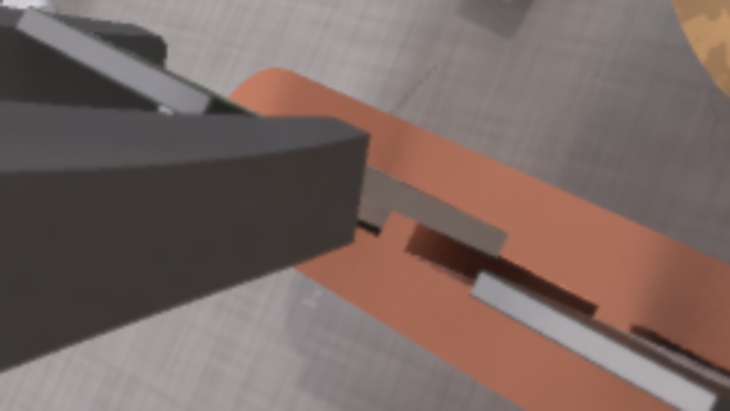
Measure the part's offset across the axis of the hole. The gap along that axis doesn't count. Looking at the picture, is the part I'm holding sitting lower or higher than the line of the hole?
higher
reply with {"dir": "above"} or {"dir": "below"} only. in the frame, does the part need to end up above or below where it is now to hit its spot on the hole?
{"dir": "below"}
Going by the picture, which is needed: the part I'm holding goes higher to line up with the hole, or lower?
lower
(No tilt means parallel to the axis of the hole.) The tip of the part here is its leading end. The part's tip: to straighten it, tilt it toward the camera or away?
Toward, by 5°.
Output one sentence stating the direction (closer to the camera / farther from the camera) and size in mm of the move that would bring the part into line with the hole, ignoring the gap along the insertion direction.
Move it 1.4 mm closer to the camera.
